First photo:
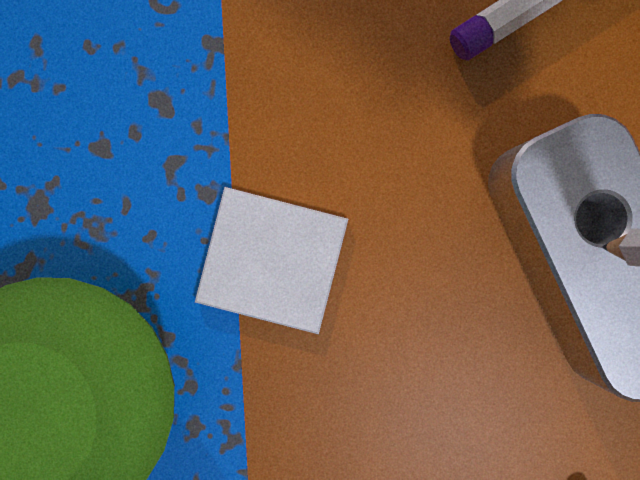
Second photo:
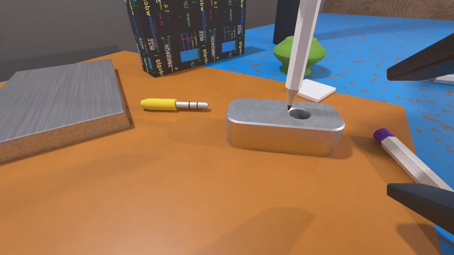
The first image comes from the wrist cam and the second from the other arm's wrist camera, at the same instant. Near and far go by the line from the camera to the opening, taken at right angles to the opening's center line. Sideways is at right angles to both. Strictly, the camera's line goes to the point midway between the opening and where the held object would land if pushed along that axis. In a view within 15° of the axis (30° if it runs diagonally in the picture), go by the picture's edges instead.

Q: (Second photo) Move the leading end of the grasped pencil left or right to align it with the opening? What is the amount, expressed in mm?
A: right, 7 mm

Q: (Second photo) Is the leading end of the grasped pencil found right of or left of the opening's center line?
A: left

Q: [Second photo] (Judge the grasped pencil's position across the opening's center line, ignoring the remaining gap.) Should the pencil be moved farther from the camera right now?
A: No

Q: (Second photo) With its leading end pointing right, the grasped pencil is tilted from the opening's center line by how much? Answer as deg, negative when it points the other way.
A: 0

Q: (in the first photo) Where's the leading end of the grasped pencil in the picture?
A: [604, 247]

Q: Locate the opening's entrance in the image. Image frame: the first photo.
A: [603, 218]

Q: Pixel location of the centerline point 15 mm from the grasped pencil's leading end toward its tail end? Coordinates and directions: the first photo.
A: [634, 247]

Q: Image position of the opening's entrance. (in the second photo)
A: [299, 113]

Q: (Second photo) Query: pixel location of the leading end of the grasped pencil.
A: [288, 109]

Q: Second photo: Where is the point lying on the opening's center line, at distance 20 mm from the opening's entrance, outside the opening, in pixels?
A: [306, 85]

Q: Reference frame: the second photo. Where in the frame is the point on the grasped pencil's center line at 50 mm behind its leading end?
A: [304, 32]

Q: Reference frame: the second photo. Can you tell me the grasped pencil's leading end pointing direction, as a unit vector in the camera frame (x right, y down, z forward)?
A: [0.01, 0.81, 0.58]

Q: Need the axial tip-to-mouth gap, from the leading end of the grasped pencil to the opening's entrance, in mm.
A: 0 mm

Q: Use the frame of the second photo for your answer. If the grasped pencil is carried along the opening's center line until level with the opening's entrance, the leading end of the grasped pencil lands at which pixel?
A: [288, 110]

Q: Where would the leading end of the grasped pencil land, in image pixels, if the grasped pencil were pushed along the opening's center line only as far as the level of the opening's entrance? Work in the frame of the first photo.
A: [604, 247]

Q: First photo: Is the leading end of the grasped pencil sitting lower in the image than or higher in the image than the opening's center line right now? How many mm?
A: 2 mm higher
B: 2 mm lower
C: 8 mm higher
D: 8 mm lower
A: D
